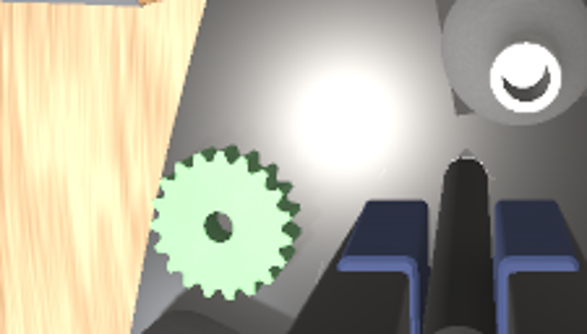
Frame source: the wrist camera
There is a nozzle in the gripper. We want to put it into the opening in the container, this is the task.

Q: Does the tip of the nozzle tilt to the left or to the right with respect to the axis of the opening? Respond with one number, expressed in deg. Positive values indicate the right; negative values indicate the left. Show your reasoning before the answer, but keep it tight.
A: Tip at (466, 152)
50 mm back along its center line: (463, 225)
If it were straight, that would be at (454, 229)
The difference has a component of 9.5 px to the right
At about 6.53 px/mm, that's 9.5 / 6.53 = 1.5 mm
Its tail end leans asin(1.5 / 50) = 2° that way, so its tip points to the left
Answer: -2
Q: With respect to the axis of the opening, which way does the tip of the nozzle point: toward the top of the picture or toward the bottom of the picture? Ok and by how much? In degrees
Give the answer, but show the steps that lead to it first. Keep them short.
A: Tip at (466, 152)
50 mm back along its center line: (463, 225)
If it were straight, that would be at (454, 229)
The difference has a component of 3.5 px toward the top of the picture
At about 6.18 px/mm, that's 3.5 / 6.18 = 0.6 mm
Its tail end leans asin(0.6 / 50) = 1° that way, so its tip points toward the bottom of the picture
Answer: 1 degree down
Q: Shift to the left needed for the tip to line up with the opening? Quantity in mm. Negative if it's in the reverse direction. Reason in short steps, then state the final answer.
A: Tip at (466, 152), opening at (526, 78)
Gap along the axis ≈ 6.6 mm
Pushed straight in, it lands at (467, 145)
Its miss has a component of 57.8 px to the left
Scale that way ≈ 4.59 px/mm
Offset = 57.8 / 4.59 = 12.6 mm
Answer: -12.6
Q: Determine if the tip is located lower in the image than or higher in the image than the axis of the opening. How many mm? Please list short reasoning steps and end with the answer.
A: Tip at (466, 152), opening at (526, 78)
Gap along the axis ≈ 6.6 mm
Pushed straight in, it lands at (467, 145)
Its miss has a component of 67.7 px toward the bottom of the picture
Scale that way ≈ 4.49 px/mm
Offset = 67.7 / 4.49 = 15.1 mm
Answer: 15.1 mm lower
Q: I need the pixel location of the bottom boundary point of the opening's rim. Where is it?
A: (525, 102)
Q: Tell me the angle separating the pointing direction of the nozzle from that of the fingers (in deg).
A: 0
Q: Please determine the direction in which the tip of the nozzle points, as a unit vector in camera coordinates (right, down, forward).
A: [0.00, -0.32, 0.95]
